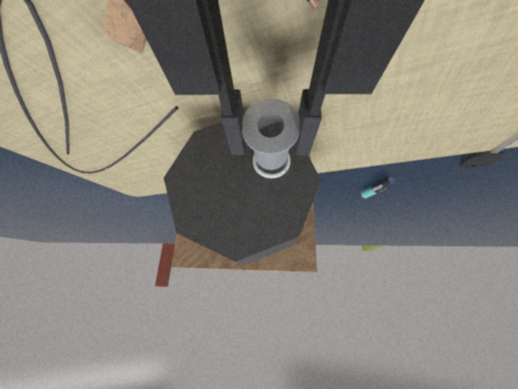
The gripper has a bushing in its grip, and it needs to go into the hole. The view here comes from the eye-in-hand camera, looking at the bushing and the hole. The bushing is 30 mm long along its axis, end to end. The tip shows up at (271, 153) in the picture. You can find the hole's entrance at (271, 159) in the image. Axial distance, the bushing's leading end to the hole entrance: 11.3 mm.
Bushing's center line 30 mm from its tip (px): (270, 125)
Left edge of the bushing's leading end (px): (254, 153)
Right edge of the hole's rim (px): (287, 159)
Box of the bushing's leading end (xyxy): [254, 138, 287, 169]
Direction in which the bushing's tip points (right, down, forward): [0.06, 0.20, 0.98]
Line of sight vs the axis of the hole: 30 degrees
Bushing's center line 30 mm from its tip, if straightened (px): (272, 114)
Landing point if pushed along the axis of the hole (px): (270, 164)
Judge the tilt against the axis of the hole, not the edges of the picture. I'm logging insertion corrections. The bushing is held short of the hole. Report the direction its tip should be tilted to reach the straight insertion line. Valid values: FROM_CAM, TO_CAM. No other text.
TO_CAM
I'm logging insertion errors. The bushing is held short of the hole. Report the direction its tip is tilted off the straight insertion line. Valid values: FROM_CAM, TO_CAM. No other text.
FROM_CAM
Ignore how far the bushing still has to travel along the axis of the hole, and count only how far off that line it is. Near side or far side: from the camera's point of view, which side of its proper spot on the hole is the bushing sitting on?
Near side
